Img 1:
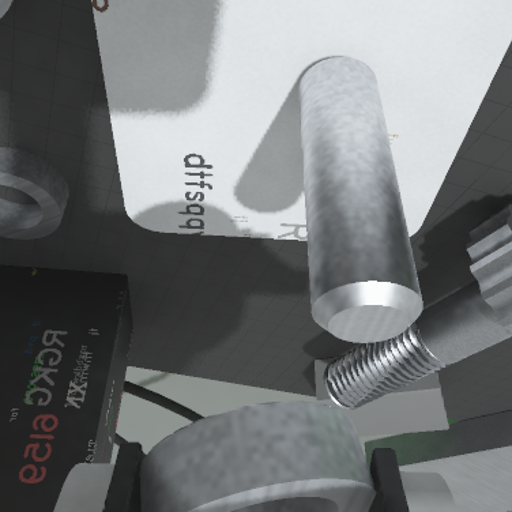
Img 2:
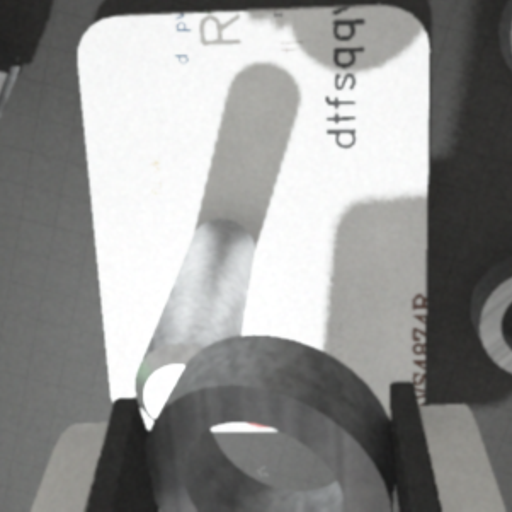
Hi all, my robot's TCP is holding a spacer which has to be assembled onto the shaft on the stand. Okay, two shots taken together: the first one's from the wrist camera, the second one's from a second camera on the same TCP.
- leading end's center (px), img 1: (249, 452)
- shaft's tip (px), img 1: (368, 324)
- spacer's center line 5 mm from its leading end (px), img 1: (257, 498)
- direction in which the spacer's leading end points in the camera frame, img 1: [-0.19, -0.68, 0.71]
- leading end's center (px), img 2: (279, 430)
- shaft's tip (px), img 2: (180, 398)
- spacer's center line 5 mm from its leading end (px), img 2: (268, 468)
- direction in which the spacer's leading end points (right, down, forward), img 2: [0.27, -0.29, 0.92]
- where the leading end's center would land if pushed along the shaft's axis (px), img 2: (283, 355)
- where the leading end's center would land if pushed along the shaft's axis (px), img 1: (251, 342)
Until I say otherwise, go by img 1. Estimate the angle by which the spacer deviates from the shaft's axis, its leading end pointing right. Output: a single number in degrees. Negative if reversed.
-13
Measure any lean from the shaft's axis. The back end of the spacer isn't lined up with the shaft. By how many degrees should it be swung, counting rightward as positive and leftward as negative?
-13°
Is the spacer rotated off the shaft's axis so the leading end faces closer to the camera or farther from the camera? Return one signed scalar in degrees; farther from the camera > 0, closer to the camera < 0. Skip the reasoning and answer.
3
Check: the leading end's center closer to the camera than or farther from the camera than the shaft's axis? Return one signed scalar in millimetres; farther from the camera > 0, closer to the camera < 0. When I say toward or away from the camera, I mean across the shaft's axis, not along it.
4.1
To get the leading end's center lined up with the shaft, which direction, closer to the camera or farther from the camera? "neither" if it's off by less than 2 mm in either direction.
closer
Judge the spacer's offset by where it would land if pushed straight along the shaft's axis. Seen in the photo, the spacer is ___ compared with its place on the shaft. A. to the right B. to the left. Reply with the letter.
B
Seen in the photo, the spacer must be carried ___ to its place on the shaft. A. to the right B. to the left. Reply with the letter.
A
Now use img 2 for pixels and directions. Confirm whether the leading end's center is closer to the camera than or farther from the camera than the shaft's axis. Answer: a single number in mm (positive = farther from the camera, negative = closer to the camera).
-9.3
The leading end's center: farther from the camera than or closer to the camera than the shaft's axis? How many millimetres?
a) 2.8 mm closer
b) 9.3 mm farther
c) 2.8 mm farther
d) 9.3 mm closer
d
